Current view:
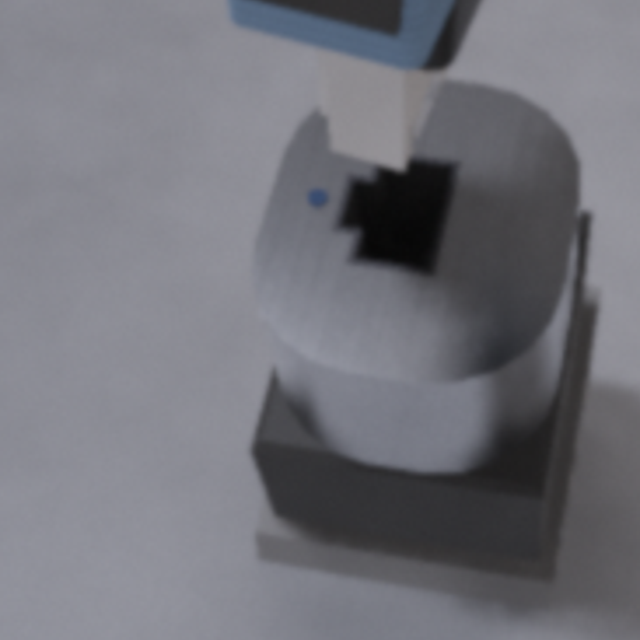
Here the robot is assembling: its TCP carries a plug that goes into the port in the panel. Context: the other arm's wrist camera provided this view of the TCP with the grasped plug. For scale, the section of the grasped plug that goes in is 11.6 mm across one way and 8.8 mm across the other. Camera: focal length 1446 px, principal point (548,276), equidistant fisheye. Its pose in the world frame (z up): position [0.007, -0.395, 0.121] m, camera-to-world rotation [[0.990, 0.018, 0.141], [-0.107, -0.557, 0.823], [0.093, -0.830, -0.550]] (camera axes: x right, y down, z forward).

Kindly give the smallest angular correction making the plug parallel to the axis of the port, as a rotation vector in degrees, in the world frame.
[1, -3, -1]

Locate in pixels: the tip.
(389,112)

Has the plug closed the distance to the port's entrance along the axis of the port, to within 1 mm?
no

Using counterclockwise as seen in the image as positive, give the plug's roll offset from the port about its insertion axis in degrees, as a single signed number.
-7

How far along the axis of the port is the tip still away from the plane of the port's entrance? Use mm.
14.8 mm

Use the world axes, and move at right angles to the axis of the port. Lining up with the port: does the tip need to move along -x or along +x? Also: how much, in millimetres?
+x, 0.5 mm

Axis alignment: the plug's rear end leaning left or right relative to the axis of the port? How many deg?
right, 3°

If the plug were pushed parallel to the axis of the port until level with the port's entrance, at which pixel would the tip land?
(399,207)

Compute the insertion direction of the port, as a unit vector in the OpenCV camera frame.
[-0.03, 0.52, 0.85]

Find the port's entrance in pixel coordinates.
(404,211)

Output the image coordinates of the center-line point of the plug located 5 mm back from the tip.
(389,75)

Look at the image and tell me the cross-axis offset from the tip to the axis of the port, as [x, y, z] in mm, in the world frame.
[0.5, -0.5, -0.2]

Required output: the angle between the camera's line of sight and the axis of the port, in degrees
34°

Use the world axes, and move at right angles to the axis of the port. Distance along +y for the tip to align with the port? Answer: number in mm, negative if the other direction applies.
-0.5

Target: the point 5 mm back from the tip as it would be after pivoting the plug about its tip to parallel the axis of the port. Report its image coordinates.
(386,75)
